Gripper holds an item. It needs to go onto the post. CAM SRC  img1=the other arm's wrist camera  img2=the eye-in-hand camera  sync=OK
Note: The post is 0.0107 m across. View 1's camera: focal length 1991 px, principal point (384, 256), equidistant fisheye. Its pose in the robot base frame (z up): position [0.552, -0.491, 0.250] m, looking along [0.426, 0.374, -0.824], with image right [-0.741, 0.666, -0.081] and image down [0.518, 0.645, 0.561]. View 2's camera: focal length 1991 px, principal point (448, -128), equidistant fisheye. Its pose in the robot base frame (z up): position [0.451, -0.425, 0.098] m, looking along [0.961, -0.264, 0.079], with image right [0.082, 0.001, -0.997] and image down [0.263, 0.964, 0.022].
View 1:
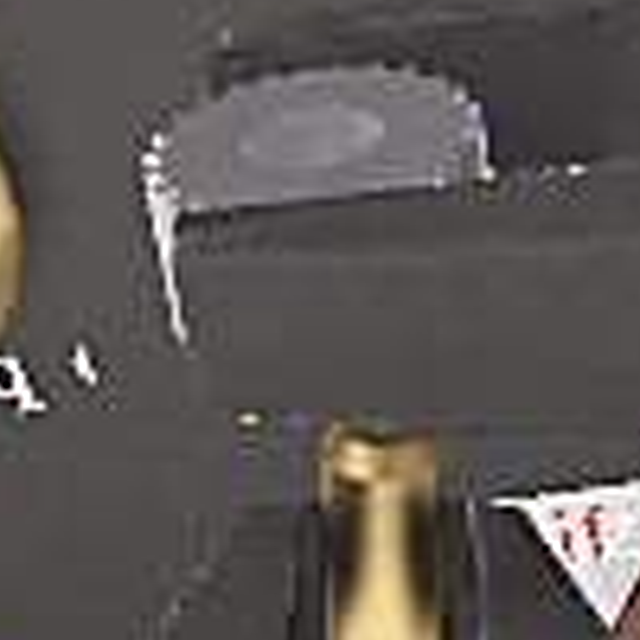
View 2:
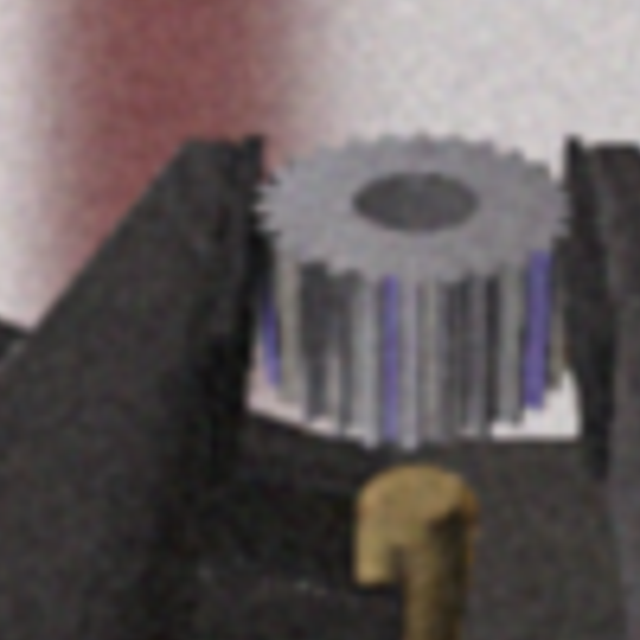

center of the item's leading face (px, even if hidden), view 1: (339, 305)
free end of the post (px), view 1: (383, 428)
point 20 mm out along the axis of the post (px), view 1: (383, 222)
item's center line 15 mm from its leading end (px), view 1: (313, 146)
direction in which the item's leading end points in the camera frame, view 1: [0.13, 0.86, 0.50]
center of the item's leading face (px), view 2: (415, 358)
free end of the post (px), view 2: (421, 491)
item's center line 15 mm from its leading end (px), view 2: (416, 210)
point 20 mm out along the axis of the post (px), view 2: (438, 324)
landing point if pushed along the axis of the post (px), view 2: (405, 463)
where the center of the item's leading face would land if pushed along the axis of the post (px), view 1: (341, 437)
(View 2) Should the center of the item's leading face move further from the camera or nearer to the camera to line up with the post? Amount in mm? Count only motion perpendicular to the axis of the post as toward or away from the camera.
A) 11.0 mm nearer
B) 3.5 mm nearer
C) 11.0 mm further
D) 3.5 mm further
B
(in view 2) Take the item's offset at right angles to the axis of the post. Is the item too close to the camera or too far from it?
Too far
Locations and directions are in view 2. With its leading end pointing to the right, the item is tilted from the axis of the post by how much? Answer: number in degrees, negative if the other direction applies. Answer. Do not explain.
4
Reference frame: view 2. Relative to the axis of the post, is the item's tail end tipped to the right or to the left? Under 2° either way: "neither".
left
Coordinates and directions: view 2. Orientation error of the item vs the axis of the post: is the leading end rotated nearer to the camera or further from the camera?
nearer
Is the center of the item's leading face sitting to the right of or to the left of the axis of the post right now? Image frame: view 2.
left
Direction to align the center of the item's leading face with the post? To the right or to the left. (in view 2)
right
